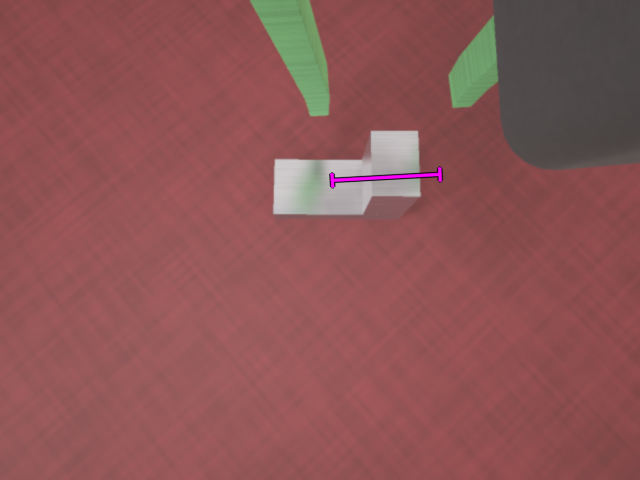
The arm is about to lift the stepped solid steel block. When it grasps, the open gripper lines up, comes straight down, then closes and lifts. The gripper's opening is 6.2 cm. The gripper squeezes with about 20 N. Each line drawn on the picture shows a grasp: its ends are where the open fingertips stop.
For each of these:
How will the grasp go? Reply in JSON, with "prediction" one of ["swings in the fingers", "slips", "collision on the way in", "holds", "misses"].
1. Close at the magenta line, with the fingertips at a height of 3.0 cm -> {"prediction": "holds"}
